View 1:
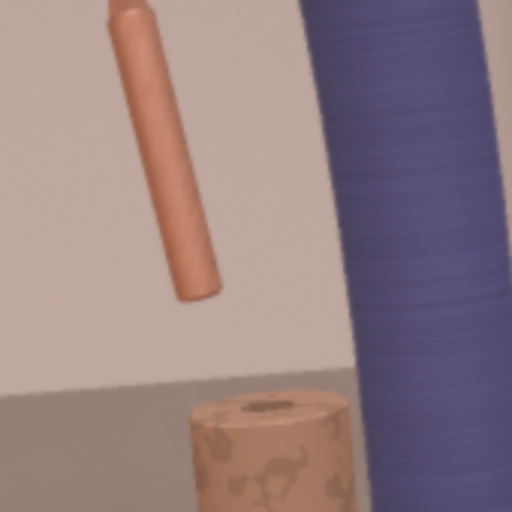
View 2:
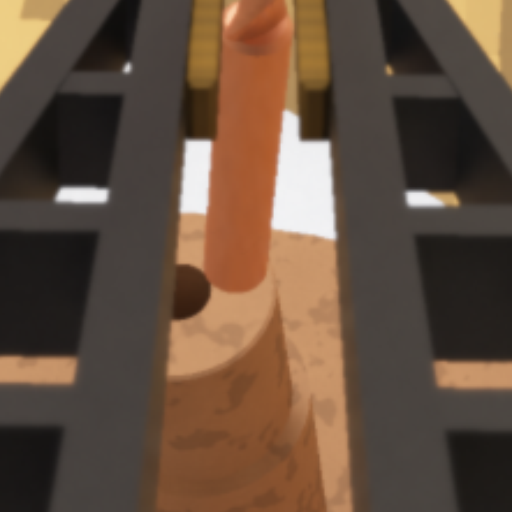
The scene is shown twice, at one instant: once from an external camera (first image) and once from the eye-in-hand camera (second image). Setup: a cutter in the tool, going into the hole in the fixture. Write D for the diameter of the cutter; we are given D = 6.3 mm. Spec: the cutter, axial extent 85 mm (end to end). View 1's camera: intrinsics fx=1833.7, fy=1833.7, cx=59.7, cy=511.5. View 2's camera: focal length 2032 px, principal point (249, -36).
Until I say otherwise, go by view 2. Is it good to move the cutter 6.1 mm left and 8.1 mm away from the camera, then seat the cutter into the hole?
No. Tilt the cutter's top 8 degrees left, pivoting on its bottom. Then make that move, and slide it straight in.
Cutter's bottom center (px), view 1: (200, 297)
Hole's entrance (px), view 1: (267, 406)
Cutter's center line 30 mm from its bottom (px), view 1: (144, 74)
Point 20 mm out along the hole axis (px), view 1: (253, 254)
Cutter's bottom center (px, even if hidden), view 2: (234, 269)
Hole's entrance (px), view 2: (178, 291)
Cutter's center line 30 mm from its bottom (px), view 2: (251, 82)
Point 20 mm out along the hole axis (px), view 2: (154, 182)
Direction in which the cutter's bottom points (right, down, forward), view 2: [-0.05, 0.66, 0.75]
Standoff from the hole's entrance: 14.2 mm
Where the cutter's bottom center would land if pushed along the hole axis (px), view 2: (248, 344)
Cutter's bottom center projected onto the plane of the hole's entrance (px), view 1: (211, 402)
